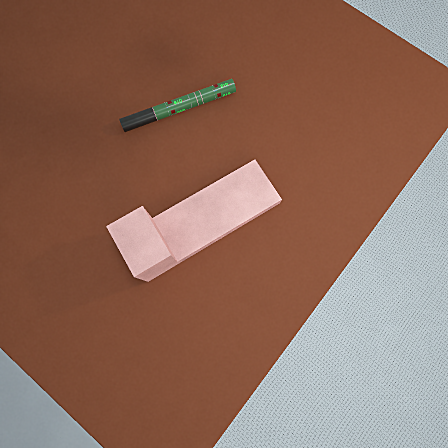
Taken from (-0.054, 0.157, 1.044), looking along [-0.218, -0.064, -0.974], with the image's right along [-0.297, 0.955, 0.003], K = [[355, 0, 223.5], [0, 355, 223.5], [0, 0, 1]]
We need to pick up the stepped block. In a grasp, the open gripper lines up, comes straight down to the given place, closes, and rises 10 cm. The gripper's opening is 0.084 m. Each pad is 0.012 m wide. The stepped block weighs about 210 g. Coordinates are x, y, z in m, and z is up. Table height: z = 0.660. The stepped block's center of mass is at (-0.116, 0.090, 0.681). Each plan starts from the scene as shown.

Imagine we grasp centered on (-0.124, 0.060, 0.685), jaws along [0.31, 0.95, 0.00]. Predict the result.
A finger catches its edge, and pushes it aside.

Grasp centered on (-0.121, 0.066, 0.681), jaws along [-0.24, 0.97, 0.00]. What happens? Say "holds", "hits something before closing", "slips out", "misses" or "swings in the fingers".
slips out
